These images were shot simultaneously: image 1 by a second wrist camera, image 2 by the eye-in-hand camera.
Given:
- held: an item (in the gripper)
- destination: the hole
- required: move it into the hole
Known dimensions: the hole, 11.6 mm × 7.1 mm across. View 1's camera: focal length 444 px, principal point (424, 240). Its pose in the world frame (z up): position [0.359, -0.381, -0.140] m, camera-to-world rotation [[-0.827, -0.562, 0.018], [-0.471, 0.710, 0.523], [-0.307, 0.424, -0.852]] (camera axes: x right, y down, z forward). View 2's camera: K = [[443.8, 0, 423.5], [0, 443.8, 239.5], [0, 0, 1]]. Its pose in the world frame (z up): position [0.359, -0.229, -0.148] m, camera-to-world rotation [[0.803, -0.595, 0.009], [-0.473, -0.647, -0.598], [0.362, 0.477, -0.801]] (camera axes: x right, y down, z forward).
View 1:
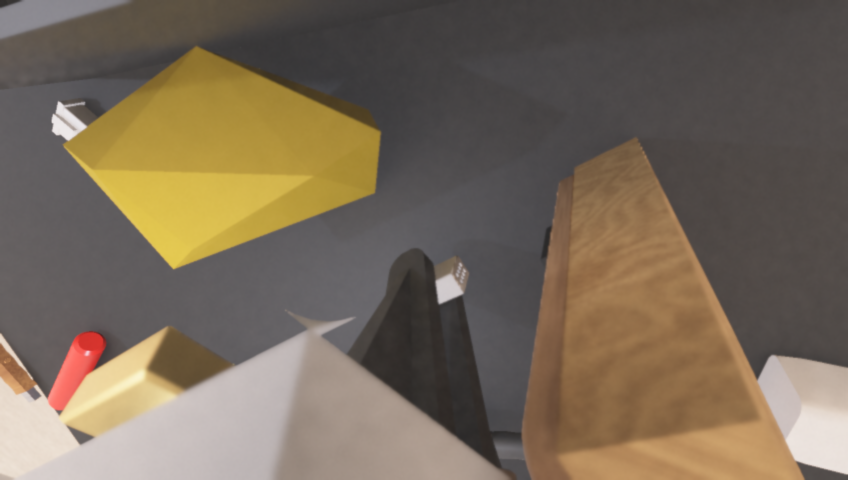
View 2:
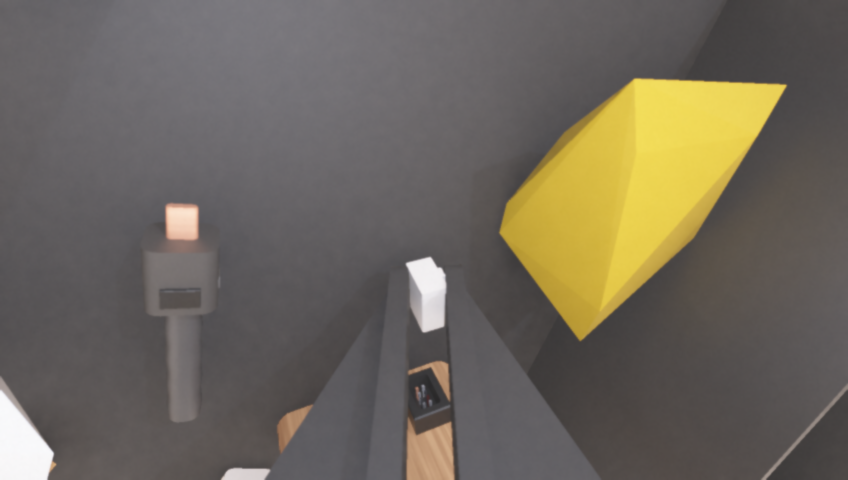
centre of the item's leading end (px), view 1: (461, 273)
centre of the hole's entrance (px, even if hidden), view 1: (554, 264)
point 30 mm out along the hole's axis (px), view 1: (447, 306)
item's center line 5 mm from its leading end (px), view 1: (444, 280)
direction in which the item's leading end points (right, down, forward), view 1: [0.83, -0.42, -0.37]
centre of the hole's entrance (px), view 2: (423, 391)
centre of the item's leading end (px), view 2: (426, 315)
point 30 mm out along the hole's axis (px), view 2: (414, 316)
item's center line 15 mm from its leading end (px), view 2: (426, 277)
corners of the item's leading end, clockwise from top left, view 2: (409, 305), (430, 299), (444, 326), (422, 333)
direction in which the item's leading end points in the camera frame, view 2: [0.01, 0.79, 0.62]
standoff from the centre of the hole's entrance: 24.0 mm
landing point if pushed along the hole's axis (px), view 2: (432, 373)
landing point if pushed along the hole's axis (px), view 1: (545, 236)
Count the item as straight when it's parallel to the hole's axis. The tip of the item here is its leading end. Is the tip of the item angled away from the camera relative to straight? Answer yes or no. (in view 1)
yes
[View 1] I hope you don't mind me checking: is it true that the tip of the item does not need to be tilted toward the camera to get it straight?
No
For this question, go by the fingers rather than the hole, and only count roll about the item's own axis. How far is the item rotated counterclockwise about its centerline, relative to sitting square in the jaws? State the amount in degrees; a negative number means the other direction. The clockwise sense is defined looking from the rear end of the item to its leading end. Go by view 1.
20
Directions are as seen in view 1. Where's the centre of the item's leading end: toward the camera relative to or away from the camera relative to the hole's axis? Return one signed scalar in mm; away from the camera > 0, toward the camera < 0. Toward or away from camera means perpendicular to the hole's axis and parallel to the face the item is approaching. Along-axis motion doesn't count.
2.8
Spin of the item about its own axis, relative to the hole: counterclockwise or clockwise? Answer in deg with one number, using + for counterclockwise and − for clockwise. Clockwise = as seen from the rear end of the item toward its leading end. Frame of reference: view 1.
-1
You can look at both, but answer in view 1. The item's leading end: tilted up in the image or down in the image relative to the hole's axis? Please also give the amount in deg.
up, 1°
